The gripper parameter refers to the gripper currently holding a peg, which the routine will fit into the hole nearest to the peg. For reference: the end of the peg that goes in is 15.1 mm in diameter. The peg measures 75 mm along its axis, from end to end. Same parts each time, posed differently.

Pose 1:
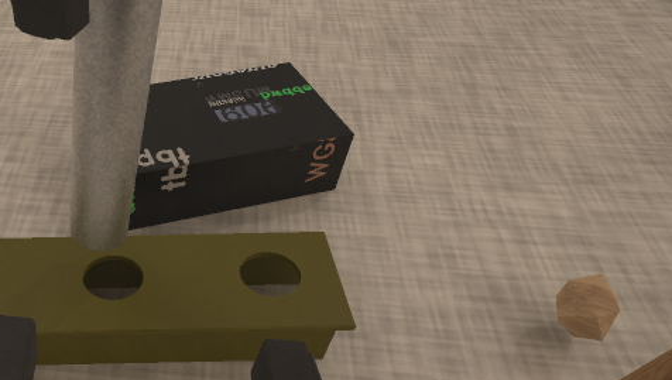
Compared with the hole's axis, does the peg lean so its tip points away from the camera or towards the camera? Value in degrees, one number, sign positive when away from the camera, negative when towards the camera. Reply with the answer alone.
4
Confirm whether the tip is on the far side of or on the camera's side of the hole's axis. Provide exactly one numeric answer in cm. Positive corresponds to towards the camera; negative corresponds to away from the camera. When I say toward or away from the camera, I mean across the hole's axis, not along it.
-0.52
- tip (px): [98, 228]
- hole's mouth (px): [113, 277]
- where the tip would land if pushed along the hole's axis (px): [100, 263]

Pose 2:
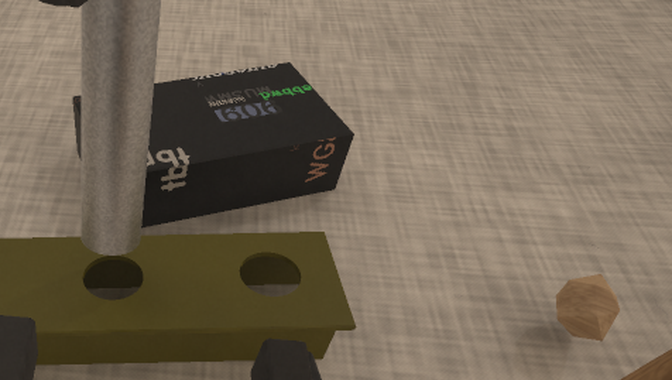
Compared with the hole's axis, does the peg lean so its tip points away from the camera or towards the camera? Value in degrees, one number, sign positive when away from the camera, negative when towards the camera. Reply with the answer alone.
-9
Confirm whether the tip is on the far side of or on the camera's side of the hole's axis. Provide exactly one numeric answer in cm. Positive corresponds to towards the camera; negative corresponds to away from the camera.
-0.18
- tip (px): [110, 237]
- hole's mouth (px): [113, 277]
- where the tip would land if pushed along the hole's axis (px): [112, 272]

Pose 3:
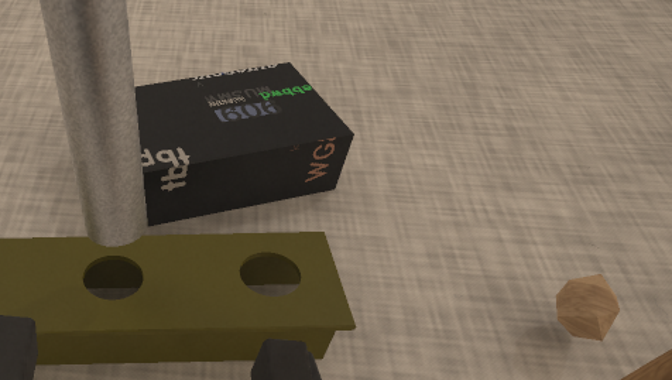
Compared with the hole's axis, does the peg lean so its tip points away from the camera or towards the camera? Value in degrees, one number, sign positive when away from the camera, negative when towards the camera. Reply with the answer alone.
-3
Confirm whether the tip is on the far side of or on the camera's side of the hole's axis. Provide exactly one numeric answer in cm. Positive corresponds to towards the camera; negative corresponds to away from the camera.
0.09
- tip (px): [116, 225]
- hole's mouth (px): [113, 277]
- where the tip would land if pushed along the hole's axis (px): [118, 279]

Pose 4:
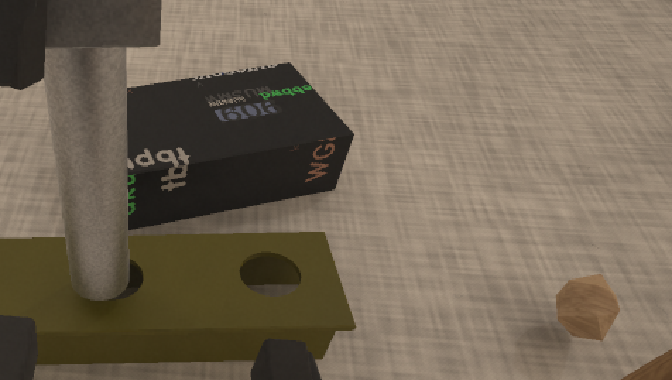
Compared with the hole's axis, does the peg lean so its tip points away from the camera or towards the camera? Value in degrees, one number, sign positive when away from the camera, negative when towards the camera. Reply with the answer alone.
1
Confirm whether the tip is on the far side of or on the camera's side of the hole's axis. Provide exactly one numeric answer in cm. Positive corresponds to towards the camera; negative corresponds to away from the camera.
0.45
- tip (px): [100, 278]
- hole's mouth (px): [113, 277]
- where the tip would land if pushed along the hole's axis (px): [100, 290]

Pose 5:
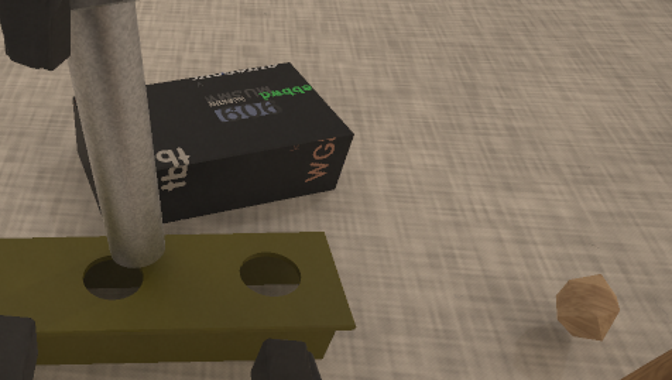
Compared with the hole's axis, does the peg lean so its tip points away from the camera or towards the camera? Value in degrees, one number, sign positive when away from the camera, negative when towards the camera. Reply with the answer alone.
-2
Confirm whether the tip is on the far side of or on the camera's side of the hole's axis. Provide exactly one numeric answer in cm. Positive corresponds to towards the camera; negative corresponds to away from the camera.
-0.70
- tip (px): [137, 248]
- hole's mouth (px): [113, 277]
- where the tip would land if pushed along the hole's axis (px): [137, 258]

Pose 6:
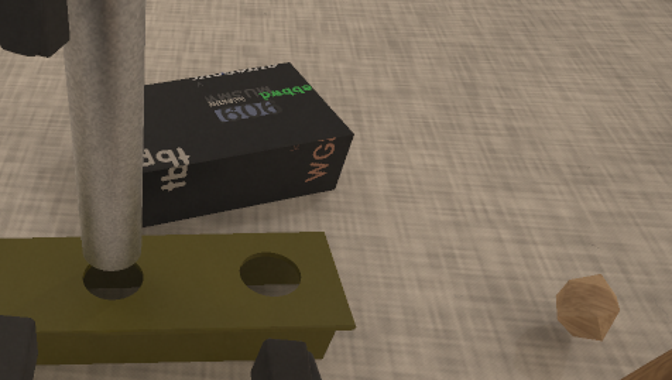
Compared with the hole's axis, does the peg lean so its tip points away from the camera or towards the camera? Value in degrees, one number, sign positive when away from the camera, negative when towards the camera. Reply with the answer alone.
0
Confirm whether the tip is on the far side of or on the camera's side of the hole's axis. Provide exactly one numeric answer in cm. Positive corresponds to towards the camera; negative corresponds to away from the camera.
0.00
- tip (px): [112, 249]
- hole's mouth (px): [113, 277]
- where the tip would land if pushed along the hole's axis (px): [113, 277]

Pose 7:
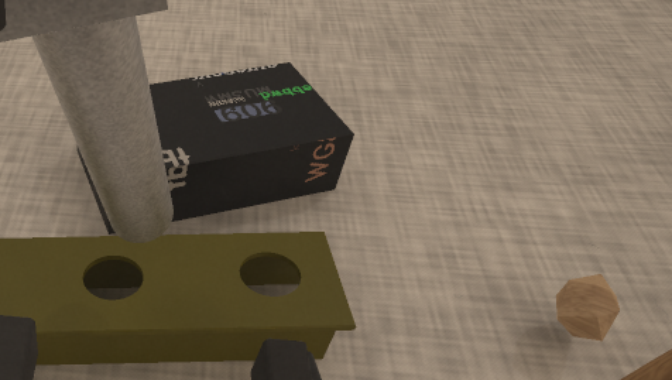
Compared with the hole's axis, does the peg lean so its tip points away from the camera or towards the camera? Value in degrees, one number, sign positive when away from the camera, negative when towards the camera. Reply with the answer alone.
20
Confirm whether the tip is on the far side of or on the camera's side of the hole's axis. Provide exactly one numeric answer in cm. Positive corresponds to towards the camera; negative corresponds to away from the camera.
0.23
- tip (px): [141, 213]
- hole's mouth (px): [113, 277]
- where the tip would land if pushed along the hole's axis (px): [140, 282]

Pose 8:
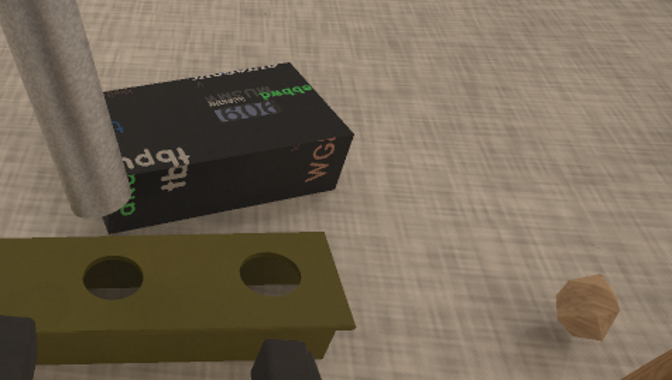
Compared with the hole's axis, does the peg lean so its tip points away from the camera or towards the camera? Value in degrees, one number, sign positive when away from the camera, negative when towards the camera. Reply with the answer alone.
-8
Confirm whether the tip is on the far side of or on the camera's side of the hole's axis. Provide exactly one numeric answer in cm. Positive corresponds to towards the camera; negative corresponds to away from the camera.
-0.32
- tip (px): [101, 199]
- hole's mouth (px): [113, 277]
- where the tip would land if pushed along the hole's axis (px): [104, 268]
